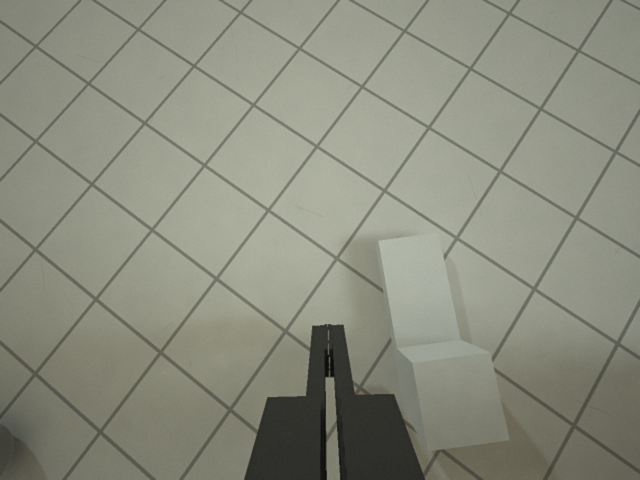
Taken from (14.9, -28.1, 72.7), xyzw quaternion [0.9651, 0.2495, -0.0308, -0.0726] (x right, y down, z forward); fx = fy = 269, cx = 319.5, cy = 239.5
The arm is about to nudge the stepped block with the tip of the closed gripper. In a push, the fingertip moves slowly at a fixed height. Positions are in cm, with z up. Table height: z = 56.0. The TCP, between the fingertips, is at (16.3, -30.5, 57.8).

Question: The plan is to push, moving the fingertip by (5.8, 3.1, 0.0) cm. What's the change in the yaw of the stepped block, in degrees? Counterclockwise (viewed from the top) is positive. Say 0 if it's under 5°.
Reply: 0
